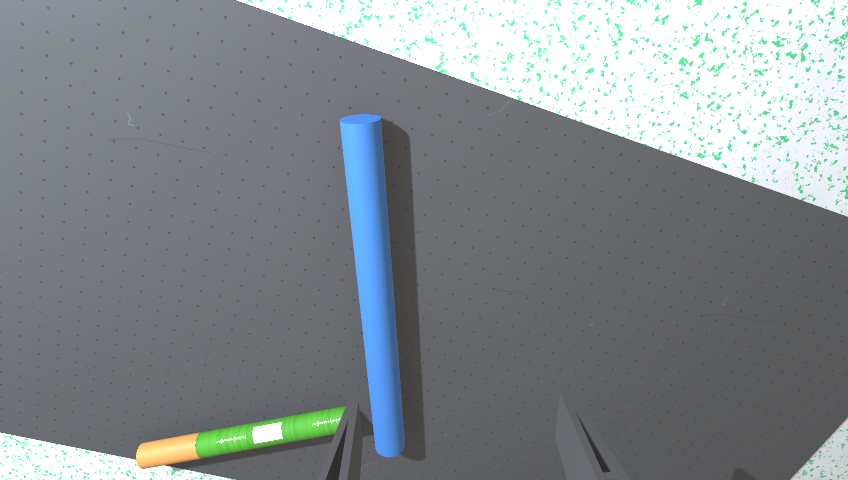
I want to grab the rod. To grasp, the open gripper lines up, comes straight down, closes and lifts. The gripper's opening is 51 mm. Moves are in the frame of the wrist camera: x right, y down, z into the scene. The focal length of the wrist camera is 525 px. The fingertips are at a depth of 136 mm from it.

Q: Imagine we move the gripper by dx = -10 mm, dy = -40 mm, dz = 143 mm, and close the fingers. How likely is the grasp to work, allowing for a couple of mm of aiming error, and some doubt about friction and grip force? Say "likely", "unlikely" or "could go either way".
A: unlikely
